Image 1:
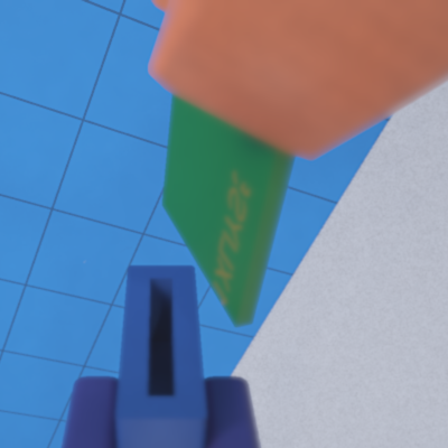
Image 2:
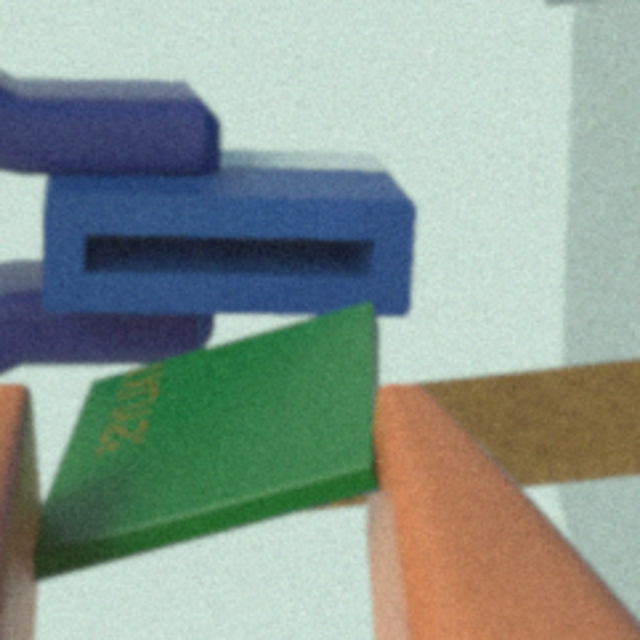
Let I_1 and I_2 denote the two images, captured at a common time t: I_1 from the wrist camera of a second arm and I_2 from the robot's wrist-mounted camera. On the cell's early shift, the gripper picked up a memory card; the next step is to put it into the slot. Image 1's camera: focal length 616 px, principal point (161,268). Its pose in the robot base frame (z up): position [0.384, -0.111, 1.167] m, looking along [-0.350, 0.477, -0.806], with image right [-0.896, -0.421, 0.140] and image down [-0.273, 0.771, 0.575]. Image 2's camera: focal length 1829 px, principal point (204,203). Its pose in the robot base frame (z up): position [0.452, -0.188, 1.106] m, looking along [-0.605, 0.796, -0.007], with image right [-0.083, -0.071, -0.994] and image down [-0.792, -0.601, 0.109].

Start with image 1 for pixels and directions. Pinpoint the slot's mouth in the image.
(161,329)

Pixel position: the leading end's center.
(202,259)

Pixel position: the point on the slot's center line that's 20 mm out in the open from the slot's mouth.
(161,200)

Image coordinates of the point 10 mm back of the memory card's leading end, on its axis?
(212,194)

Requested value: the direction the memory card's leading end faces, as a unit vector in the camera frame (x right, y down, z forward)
[-0.08, 0.74, 0.67]

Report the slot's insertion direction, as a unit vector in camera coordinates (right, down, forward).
[0.00, 0.83, 0.55]

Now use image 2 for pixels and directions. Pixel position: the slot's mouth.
(229,255)

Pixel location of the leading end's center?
(234,351)

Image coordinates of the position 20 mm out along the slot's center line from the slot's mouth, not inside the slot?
(249,317)

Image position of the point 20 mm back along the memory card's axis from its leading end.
(213,450)

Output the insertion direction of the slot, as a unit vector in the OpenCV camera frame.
[-0.06, -0.21, 0.98]

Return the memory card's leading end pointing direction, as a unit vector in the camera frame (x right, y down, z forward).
[0.09, -0.28, 0.96]

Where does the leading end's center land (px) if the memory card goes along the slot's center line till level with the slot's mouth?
(223,313)

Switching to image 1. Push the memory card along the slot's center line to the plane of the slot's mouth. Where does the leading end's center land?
(199,331)

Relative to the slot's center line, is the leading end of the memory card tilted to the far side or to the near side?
far side

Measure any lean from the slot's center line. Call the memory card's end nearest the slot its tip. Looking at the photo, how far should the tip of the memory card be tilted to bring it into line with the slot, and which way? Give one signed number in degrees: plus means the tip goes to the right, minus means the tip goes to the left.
4.7°

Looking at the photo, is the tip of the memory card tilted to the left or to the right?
To the left.

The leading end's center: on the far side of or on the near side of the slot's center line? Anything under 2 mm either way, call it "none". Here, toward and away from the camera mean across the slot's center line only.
none

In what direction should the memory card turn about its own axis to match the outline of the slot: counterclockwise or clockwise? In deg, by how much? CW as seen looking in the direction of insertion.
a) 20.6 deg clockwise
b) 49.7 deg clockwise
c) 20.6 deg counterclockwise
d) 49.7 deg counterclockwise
a

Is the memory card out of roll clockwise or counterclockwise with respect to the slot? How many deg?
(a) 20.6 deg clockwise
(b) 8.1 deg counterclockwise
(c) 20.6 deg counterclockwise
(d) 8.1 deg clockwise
c

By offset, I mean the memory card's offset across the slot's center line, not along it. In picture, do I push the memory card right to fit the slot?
No

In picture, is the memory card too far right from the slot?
Yes

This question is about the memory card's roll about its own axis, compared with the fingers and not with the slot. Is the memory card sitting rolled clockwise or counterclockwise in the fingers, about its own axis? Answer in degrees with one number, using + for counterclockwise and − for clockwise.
18.6
